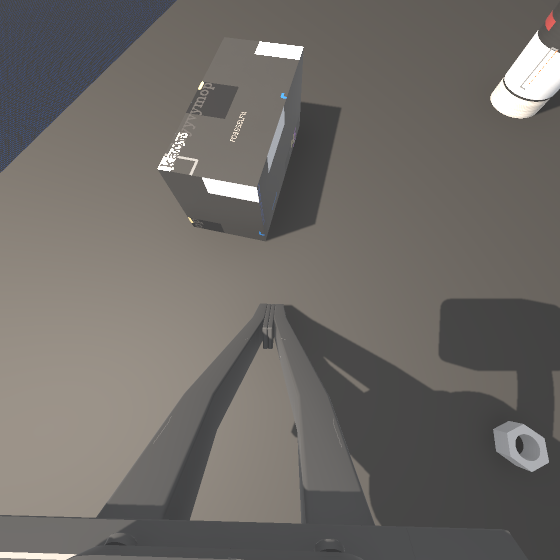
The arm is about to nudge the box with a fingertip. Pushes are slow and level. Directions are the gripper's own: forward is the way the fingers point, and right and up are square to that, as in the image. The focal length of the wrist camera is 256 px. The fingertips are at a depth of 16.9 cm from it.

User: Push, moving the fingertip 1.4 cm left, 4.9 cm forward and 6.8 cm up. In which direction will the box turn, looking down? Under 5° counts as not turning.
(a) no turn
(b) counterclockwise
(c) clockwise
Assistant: a
